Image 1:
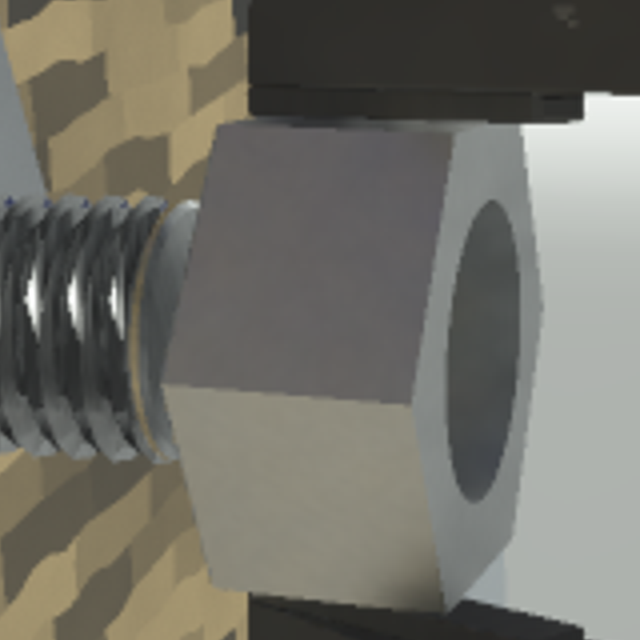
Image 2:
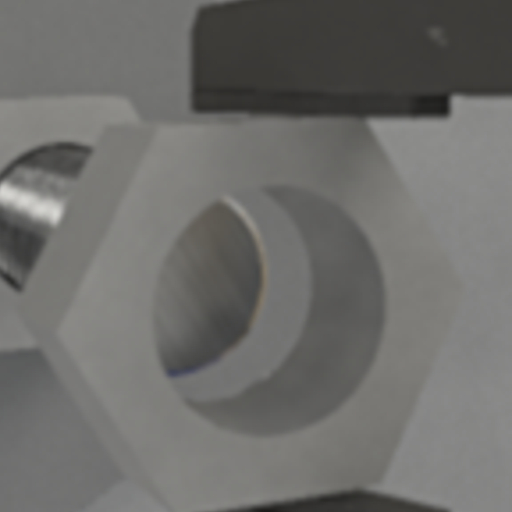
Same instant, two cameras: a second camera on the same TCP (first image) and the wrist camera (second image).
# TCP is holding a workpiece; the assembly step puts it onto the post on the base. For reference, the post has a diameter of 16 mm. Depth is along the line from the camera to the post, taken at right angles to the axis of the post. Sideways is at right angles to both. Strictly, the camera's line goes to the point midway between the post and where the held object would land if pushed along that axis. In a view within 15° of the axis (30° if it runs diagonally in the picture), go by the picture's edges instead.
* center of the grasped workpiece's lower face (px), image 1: (259, 333)
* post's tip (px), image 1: (192, 329)
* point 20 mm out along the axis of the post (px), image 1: (523, 342)
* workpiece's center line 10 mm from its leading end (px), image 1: (424, 345)
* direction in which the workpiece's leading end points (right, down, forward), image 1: [-0.96, -0.03, 0.29]
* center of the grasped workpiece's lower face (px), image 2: (208, 288)
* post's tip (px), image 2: (175, 279)
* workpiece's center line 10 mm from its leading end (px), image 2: (254, 304)
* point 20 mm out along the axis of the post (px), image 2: (255, 319)
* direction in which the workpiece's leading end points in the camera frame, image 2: [-0.38, 0.03, 0.93]
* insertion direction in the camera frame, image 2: [-0.34, 0.00, 0.94]
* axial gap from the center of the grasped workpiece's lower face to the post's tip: 5 mm
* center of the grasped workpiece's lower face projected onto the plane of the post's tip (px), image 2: (191, 280)
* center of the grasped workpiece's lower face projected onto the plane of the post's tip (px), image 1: (185, 330)
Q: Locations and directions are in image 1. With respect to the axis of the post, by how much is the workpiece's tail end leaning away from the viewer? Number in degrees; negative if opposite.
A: -2.0
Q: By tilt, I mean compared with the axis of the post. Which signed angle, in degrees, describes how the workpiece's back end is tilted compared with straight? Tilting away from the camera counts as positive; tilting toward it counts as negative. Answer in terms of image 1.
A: -2.0°
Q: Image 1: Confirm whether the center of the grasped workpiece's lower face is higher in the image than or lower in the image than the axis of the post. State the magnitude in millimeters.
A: 0 mm
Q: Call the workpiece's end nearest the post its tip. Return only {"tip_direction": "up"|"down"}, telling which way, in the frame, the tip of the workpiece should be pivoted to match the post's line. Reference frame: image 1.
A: {"tip_direction": "down"}
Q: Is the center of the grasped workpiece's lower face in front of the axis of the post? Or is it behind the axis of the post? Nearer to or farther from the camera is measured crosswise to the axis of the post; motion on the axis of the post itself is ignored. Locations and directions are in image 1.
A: in front
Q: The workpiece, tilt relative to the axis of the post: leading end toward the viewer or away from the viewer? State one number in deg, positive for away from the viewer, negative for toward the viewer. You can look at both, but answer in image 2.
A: -1.2
